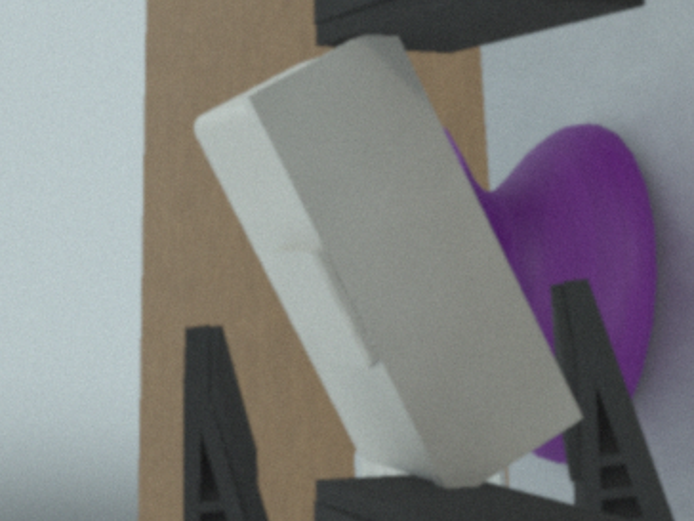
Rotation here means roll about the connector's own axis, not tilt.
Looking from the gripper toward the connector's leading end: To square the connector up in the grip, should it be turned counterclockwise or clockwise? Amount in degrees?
Clockwise, 28 degrees
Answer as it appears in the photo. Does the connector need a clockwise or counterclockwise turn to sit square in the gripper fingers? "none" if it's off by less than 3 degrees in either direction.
Clockwise
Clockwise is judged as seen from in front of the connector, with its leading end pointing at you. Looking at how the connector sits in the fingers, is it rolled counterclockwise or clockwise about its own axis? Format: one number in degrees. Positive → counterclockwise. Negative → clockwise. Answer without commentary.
-28
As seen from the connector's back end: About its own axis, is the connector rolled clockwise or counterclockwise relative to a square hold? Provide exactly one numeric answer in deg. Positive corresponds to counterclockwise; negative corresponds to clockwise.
28
